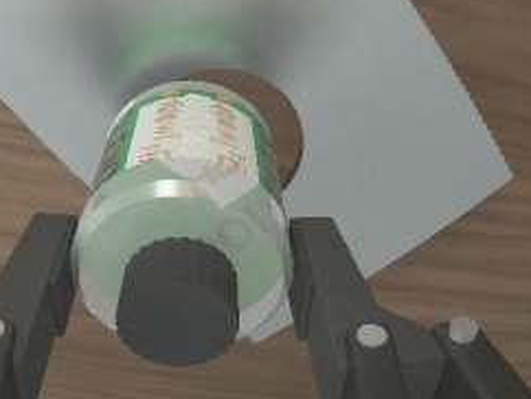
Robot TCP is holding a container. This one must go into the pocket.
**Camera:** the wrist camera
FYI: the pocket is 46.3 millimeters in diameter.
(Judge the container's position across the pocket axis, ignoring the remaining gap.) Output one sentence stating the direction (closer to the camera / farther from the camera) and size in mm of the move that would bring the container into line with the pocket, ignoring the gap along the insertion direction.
Move it 3.5 mm farther from the camera.
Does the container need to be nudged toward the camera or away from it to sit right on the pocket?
Away from it
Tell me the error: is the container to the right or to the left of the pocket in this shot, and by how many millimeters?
To the left, 8.0 millimeters
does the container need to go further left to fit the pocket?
no
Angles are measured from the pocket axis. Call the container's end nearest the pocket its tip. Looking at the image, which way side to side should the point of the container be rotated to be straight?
Left
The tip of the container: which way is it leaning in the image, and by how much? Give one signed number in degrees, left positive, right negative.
-2°
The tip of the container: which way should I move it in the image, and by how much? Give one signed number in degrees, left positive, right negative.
2°
